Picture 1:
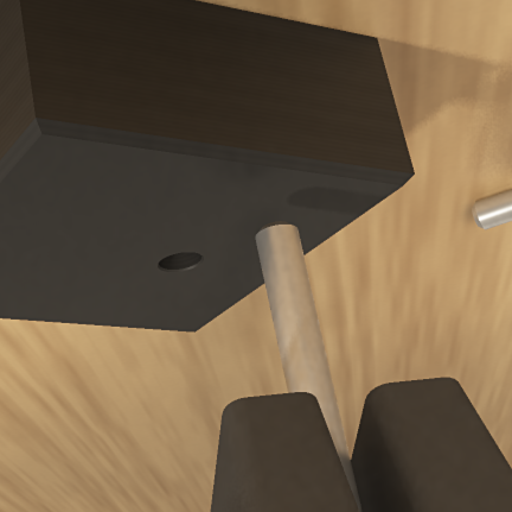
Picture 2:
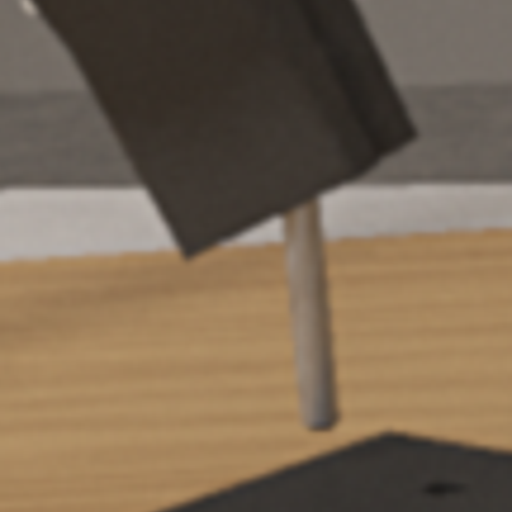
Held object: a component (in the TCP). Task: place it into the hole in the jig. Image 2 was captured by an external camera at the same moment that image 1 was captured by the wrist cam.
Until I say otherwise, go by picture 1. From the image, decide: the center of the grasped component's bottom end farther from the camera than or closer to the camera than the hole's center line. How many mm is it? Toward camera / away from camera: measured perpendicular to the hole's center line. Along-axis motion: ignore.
13.4 mm closer
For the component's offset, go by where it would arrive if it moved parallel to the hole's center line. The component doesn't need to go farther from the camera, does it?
Yes, it does.
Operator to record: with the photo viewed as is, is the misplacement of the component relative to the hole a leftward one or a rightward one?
Rightward
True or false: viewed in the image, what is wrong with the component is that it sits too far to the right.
True
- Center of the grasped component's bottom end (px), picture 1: (275, 227)
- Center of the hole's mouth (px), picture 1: (180, 262)
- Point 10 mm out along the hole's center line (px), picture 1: (195, 346)
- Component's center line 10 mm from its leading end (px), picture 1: (295, 322)
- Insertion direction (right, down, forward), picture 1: [-0.11, -0.91, 0.41]
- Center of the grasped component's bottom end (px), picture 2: (321, 428)
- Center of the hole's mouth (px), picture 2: (445, 487)
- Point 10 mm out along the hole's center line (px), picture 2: (437, 391)
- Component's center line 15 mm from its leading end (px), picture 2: (308, 286)
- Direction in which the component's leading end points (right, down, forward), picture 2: [0.07, 0.94, 0.33]
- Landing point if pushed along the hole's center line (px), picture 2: (325, 467)
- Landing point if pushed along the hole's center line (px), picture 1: (267, 190)
